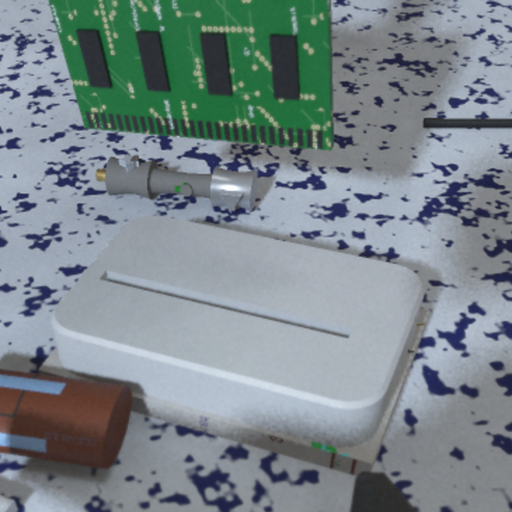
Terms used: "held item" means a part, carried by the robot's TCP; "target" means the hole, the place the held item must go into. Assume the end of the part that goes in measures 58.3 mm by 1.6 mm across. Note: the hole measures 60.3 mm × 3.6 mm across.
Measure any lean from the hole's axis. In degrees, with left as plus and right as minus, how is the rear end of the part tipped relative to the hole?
+8°
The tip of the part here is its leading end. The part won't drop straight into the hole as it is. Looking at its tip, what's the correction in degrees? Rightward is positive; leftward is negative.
-8°
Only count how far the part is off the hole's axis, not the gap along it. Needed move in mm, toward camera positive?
18.2 mm
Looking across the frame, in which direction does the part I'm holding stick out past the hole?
To the left.
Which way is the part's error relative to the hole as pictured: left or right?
Left
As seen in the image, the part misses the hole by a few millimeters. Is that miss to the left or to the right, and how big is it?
To the left, 3.7 mm
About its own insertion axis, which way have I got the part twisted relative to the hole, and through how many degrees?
Clockwise, through 4 degrees.
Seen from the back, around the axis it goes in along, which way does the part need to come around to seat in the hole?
Counterclockwise
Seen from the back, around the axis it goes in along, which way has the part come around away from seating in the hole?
Clockwise
